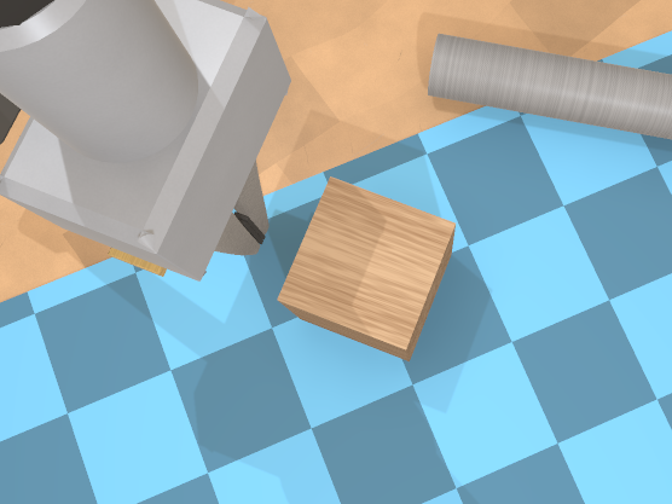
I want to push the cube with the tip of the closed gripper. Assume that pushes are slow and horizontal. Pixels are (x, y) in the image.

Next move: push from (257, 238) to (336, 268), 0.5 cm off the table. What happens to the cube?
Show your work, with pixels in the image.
In the image, it goes mostly right.
The center of mass is at (372, 275). Projected to the push's height, it's at (376, 284).
The push's line passes through the center of mass.
Pushing right, through the center of mass, slides it with almost no turn.
Answer: It slides along with almost no turn.
